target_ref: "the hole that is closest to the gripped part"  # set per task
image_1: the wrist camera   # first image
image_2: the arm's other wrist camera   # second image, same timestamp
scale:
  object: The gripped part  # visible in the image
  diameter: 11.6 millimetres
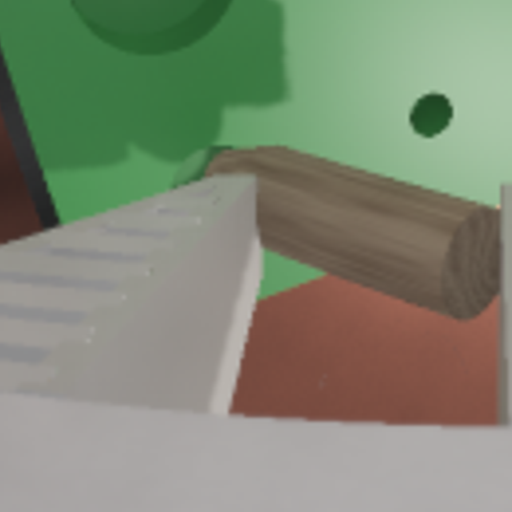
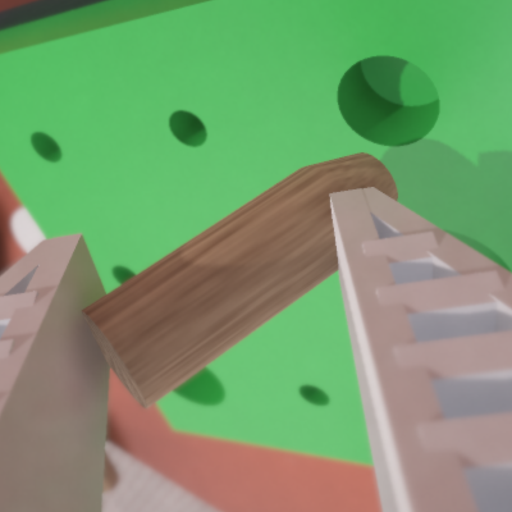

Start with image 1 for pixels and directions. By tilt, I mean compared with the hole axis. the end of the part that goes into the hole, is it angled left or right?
left

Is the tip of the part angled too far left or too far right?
Too far left

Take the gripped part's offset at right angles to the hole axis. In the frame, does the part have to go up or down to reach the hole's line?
It has to go down in the frame.
